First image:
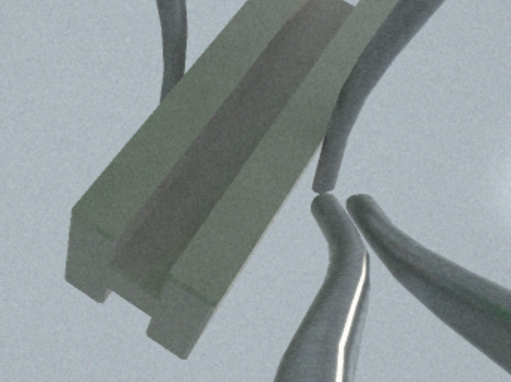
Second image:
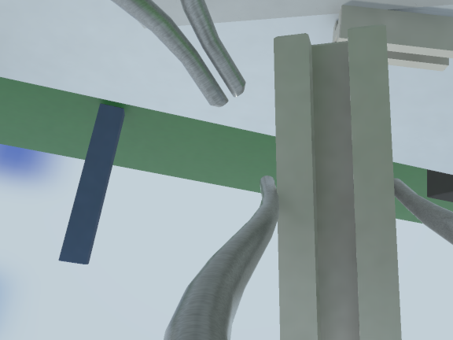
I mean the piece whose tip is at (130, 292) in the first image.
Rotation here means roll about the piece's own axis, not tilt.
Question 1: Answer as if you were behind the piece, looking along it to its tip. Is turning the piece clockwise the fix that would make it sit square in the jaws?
yes
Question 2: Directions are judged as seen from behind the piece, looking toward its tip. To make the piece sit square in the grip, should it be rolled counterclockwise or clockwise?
clockwise
